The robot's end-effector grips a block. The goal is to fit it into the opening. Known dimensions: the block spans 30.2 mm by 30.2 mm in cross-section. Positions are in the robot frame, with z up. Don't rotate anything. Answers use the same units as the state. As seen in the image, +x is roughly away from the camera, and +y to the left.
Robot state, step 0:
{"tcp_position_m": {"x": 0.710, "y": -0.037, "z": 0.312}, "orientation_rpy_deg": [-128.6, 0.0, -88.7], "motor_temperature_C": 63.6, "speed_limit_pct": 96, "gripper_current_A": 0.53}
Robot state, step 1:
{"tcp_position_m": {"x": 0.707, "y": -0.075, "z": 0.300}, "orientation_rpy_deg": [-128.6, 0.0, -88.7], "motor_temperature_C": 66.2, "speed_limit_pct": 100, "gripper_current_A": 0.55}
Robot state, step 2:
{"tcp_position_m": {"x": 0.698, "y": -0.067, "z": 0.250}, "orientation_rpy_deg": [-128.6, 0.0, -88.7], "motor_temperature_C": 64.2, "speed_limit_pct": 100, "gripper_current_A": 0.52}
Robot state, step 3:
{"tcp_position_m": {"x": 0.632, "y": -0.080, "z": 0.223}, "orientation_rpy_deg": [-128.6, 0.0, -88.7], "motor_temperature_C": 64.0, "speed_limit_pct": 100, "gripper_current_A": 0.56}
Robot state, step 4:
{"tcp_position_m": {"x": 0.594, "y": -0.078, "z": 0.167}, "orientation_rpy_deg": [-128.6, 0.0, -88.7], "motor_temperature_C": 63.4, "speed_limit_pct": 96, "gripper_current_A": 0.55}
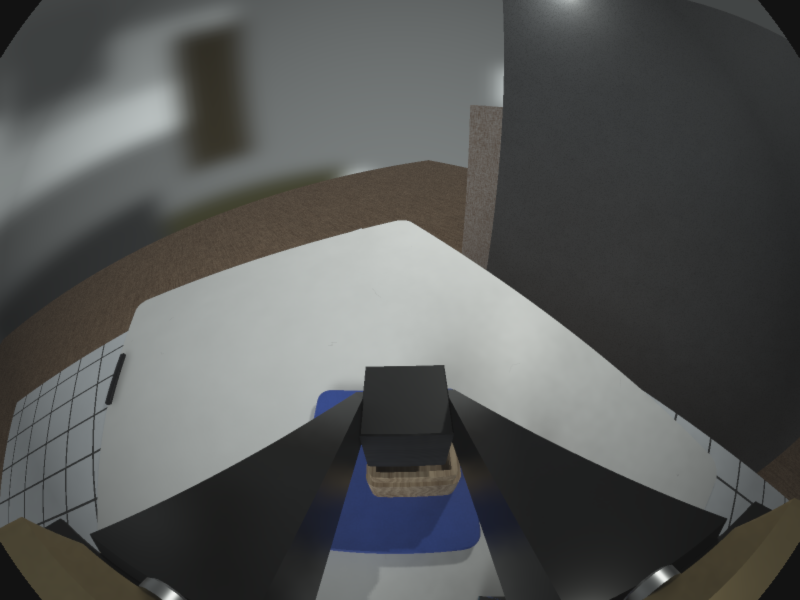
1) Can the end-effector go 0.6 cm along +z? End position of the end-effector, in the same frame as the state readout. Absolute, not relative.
{"x": 0.594, "y": -0.078, "z": 0.173}

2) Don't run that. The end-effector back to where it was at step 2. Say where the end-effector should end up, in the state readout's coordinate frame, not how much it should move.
{"x": 0.698, "y": -0.067, "z": 0.250}

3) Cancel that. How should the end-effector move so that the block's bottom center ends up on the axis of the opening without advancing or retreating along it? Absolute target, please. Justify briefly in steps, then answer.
Now at {"x": 0.594, "y": -0.078, "z": 0.167}
Move by {"x": 0.001, "y": -0.003, "z": 0.000}
x: 0.594 + 0.001 = 0.595
y: -0.078 - 0.003 = -0.081
z: 0.167 + 0.000 = 0.167
Answer: {"x": 0.595, "y": -0.081, "z": 0.167}
